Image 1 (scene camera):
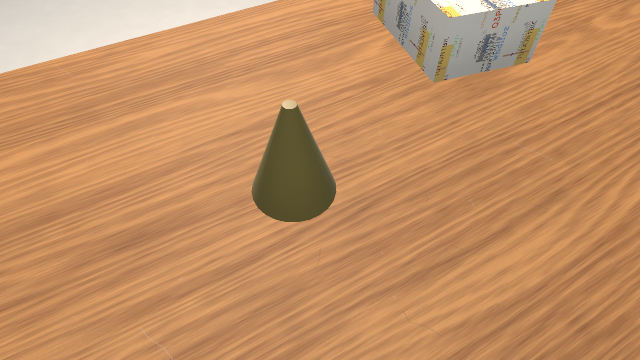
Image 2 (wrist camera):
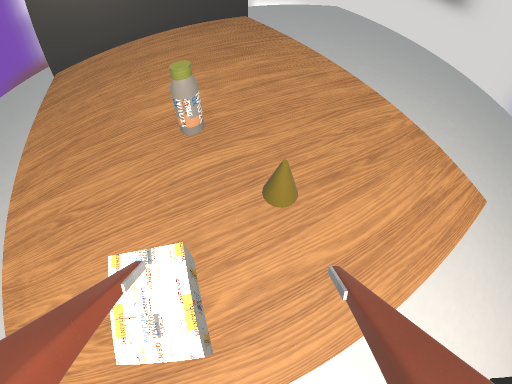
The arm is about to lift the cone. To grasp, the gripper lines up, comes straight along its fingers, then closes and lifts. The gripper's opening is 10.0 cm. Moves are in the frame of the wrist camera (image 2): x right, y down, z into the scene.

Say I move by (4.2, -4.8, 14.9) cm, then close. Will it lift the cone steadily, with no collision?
Yes.
